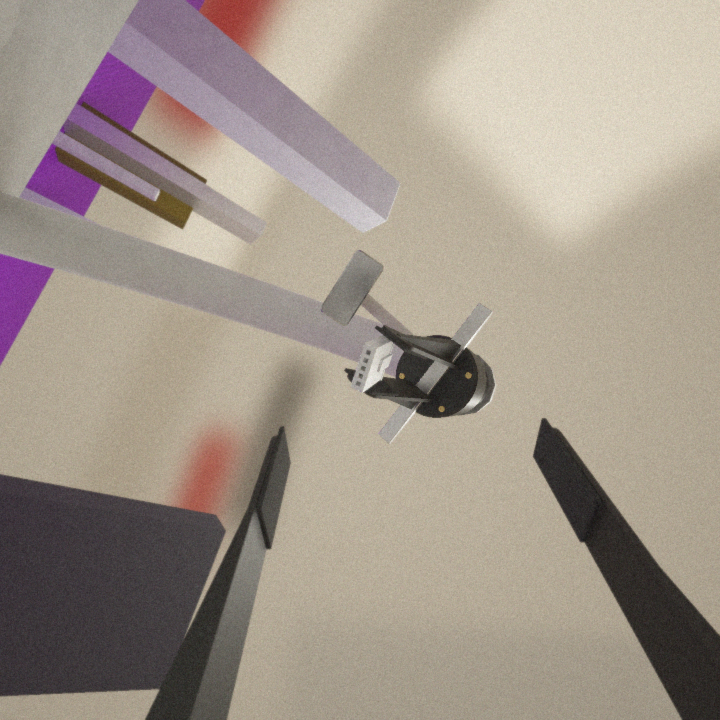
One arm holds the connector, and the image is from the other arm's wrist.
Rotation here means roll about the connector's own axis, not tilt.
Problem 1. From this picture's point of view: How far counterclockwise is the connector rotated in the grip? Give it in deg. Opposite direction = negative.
15
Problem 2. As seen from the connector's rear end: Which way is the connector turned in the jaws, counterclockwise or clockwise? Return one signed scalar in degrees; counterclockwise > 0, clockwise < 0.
-15
